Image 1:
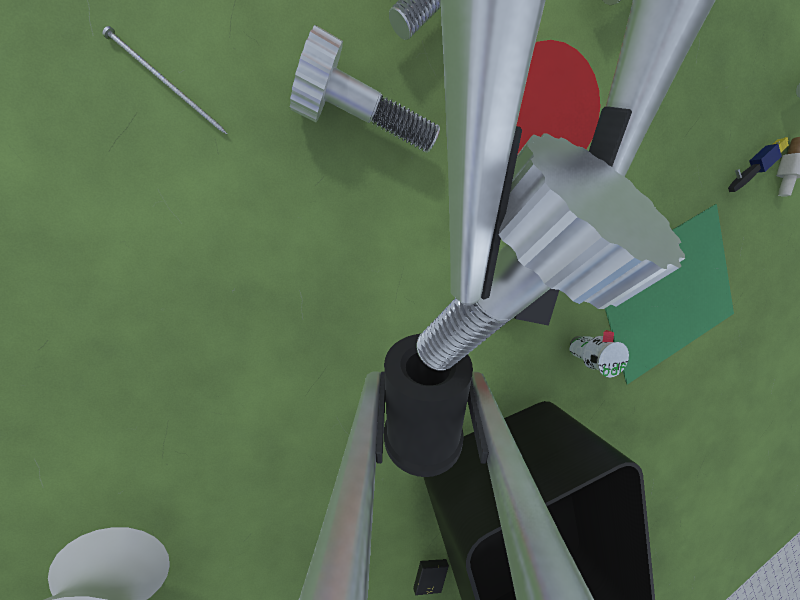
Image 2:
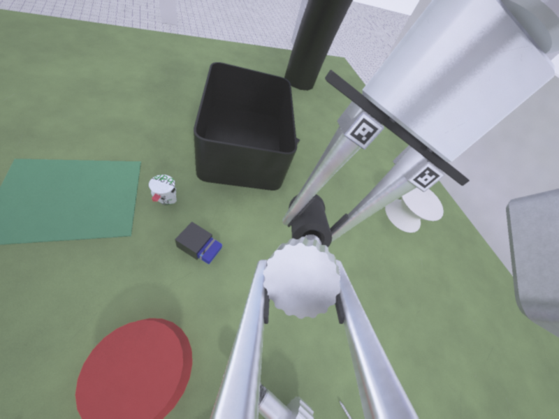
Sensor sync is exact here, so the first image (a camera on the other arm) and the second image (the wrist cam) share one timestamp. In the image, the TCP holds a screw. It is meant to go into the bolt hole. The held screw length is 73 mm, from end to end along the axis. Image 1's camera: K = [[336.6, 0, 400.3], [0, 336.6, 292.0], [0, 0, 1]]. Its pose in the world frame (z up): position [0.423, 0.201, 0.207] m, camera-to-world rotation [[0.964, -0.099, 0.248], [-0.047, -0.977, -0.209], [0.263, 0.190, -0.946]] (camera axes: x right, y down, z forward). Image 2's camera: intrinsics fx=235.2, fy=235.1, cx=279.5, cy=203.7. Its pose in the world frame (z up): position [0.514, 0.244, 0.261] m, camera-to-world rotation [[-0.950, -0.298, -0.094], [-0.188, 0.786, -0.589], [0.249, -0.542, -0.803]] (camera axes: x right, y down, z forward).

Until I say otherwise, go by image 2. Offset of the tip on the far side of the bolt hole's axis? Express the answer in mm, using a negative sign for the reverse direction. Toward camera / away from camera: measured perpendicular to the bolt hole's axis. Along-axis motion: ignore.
-1.8
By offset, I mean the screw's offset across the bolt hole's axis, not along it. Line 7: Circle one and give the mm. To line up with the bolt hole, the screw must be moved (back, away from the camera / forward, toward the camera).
Back, away from the camera, 1.8 mm
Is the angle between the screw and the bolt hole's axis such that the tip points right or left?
right
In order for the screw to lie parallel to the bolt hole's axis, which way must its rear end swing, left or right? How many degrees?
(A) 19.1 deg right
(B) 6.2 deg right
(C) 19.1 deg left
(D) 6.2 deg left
B
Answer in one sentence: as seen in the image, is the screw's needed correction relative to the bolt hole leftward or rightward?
Its needed correction is rightward.
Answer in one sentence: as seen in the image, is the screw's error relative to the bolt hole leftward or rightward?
Its error is leftward.
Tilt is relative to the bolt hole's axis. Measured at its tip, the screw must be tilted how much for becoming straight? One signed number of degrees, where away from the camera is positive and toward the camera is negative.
-27.5°
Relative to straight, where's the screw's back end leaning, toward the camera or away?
It's leaning toward the camera.
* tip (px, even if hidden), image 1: (435, 350)
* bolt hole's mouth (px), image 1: (428, 363)
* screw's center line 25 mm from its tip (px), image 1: (473, 315)
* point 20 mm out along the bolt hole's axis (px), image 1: (431, 323)
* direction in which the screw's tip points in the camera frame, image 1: [-0.40, 0.56, 0.73]
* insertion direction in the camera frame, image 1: [0.00, 0.81, 0.59]
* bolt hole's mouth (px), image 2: (312, 239)
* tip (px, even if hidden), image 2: (311, 244)
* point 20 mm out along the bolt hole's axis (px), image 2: (314, 256)
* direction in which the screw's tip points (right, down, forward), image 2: [0.20, -0.09, 0.98]
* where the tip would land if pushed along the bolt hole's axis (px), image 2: (310, 238)
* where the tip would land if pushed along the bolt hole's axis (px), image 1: (434, 364)
